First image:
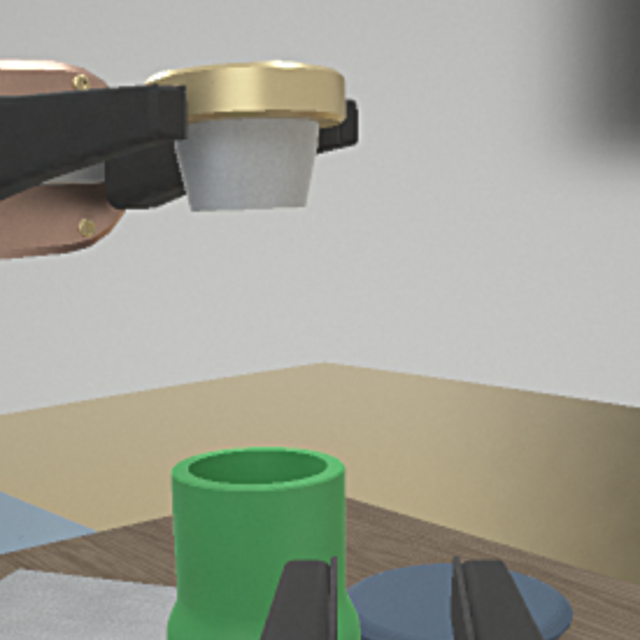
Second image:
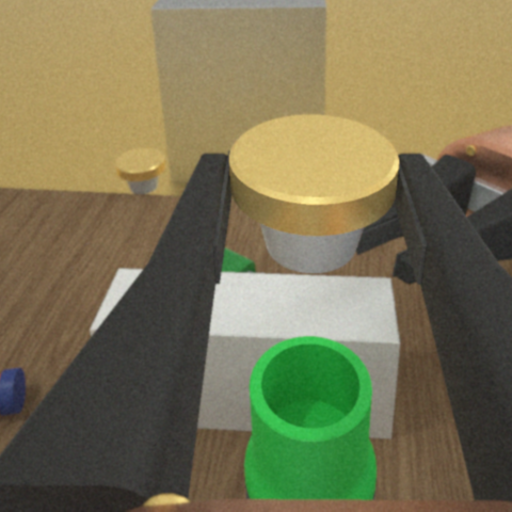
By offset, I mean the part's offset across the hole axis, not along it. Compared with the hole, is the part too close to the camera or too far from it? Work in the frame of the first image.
Too far

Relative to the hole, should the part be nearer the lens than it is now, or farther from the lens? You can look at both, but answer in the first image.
Nearer

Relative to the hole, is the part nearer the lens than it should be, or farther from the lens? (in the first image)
Farther

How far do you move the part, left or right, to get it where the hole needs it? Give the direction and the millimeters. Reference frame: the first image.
1 mm right

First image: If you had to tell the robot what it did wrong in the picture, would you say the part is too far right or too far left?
I'd say it's too far left.

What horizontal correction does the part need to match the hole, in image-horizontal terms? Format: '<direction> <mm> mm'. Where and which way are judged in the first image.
right 1 mm
